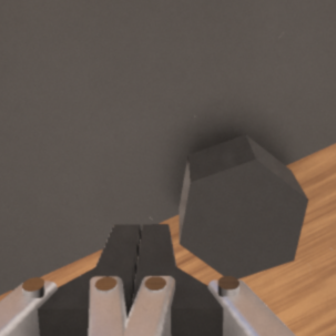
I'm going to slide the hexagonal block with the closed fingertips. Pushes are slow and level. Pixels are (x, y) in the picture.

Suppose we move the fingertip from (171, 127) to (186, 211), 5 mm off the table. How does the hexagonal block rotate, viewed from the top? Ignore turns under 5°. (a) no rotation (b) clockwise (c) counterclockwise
c
